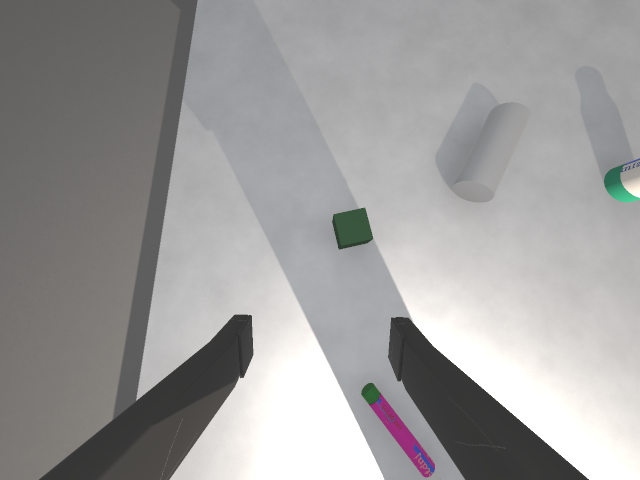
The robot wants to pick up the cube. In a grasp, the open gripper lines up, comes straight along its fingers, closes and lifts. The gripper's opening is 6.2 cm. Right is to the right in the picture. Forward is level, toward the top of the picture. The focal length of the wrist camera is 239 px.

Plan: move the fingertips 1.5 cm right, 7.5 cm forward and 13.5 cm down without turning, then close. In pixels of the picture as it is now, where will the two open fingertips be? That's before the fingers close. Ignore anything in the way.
(306, 230) and (364, 231)

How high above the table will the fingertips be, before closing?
1.2 cm

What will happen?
A finger hits the cube on the way in.
